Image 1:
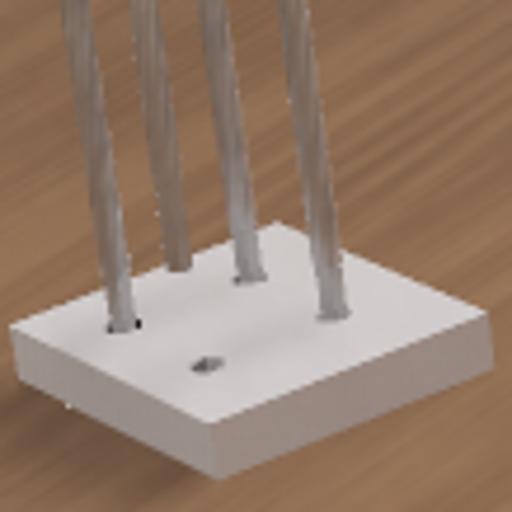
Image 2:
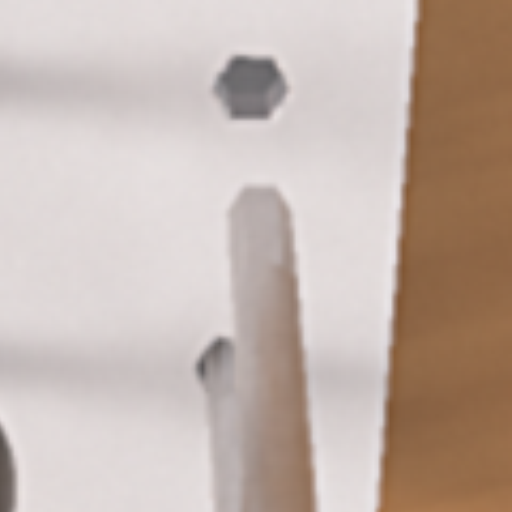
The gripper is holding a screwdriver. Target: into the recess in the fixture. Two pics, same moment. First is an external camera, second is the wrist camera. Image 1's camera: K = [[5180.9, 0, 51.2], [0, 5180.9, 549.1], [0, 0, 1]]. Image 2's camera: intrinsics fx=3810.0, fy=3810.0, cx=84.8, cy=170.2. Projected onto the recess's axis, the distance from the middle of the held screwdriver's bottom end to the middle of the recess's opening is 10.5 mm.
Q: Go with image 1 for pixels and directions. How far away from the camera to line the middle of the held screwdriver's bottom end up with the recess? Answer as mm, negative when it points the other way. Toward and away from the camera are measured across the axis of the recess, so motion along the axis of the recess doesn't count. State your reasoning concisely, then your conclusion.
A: Image 1: tip at (179, 268), recess at (206, 364)
Image 2: tip at (259, 210), recess at (251, 89)
Let g be the gap along the axis, d the offset away from image 1's camera, and s the offset to the right in image 1
s ≈ -1.3 mm
In image 1 it looks 10.5 mm out along the axis: 0.92 g + 0.39 d = 10.5
In image 2 it looks -0.2 mm across the axis (right is positive): -0.63 d - 0.78 s = -0.2
Solving: g = 10.6 mm, d = 1.9 mm
Answer: -1.9
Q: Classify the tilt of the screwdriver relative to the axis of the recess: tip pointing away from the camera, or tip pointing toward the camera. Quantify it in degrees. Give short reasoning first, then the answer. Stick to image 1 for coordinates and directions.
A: If it were straight, the screwdriver would be seen about 68° from end-on
It's seen about 68° from end-on
Its back end leans 68 - 68 = 0°
Answer: 0 degrees
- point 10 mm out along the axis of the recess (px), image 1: (193, 278)
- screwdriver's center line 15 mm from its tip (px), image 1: (161, 136)
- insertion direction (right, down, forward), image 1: [0.15, 0.89, 0.42]
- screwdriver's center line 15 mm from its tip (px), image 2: (268, 337)
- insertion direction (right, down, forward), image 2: [0.00, -0.39, 0.92]
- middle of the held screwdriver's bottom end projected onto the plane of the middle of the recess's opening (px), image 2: (251, 130)
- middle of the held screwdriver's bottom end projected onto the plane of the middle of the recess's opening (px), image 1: (193, 359)
